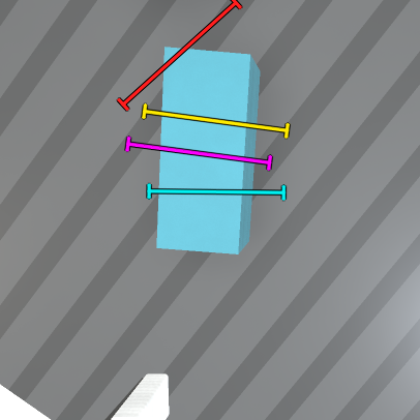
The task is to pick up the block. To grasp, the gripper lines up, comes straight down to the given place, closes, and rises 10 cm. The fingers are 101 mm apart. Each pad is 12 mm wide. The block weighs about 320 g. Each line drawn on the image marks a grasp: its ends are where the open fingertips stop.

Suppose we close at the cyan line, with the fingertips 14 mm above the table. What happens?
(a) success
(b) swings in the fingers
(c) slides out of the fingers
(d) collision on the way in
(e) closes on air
a
